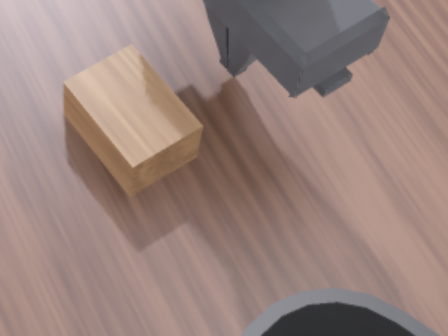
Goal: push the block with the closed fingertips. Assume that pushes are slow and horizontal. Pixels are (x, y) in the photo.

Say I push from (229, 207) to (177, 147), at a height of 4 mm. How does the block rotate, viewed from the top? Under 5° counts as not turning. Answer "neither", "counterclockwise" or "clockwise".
counterclockwise
